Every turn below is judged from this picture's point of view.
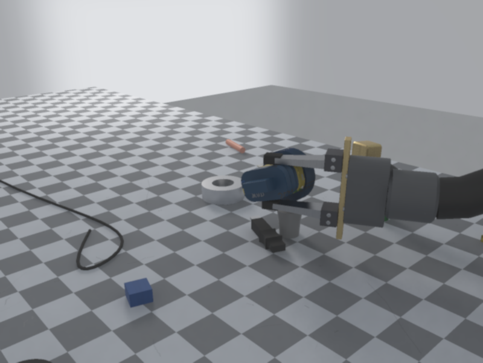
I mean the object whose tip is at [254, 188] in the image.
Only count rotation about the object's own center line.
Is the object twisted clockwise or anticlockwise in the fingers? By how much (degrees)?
anticlockwise, 19.3 degrees
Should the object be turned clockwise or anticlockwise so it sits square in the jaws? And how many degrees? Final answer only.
clockwise, 19.3 degrees
